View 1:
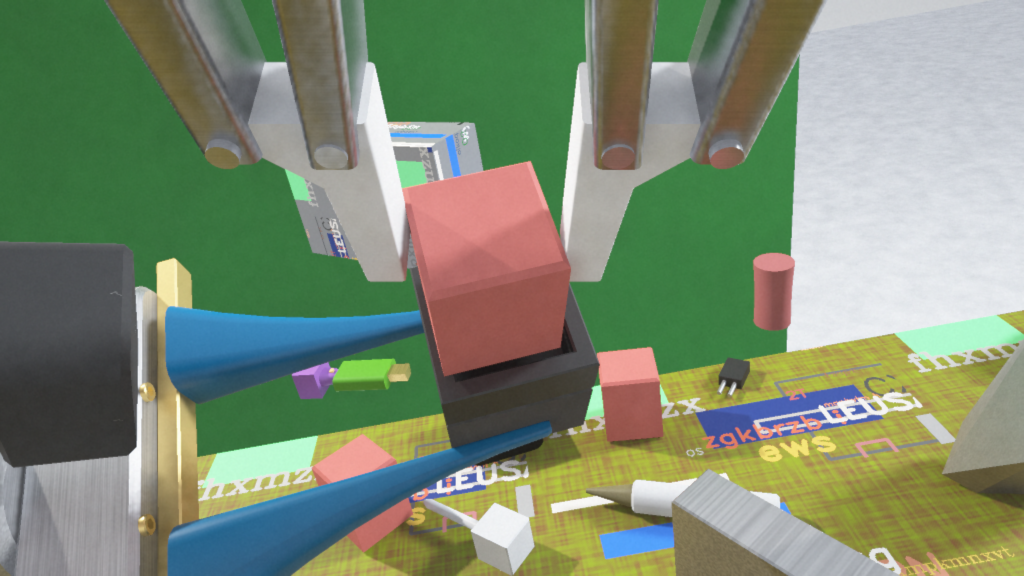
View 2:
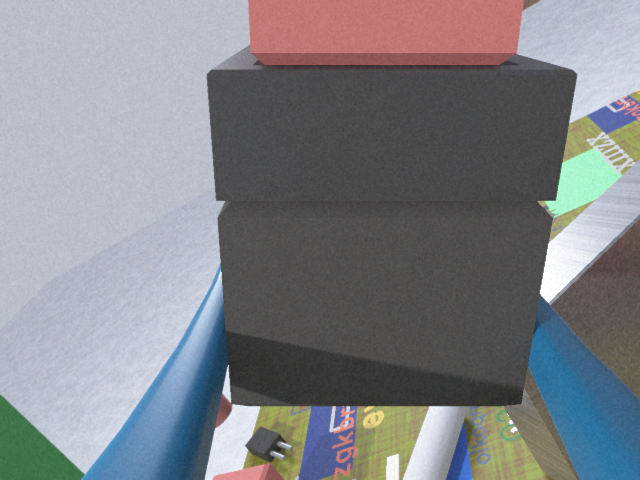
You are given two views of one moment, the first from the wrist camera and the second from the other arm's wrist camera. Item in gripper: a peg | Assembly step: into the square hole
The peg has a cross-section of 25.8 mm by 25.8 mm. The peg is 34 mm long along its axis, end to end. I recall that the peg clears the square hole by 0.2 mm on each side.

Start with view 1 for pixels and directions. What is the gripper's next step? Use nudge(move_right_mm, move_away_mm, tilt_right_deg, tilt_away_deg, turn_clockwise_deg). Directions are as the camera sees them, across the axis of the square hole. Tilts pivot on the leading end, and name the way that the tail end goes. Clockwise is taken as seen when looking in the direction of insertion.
nudge(2.8, 0.0, 0, 0, 0)

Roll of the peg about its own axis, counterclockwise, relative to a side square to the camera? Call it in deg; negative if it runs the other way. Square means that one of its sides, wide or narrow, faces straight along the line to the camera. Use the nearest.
11

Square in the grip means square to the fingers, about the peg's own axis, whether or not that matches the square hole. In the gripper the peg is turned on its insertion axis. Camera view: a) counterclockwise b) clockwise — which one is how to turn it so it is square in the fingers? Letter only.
b

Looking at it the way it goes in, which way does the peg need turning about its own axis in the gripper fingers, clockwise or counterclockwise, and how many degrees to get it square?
15° clockwise
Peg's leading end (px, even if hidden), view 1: (488, 313)
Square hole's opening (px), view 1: (500, 313)
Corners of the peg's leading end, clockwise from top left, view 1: (426, 282), (523, 260), (553, 346), (448, 372)
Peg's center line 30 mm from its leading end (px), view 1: (483, 236)
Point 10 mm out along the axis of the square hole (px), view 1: (500, 291)
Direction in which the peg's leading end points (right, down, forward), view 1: [0.00, 0.52, 0.86]
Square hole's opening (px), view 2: (375, 53)
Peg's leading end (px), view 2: (372, 54)
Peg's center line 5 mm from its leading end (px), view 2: (373, 8)
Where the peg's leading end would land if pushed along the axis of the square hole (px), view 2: (372, 55)
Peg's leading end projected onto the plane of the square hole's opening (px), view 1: (488, 313)

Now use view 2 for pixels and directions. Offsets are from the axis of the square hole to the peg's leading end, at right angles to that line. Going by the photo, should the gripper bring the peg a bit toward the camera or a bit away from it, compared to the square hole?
A bit away from the camera, 3 mm.

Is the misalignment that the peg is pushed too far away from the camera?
No
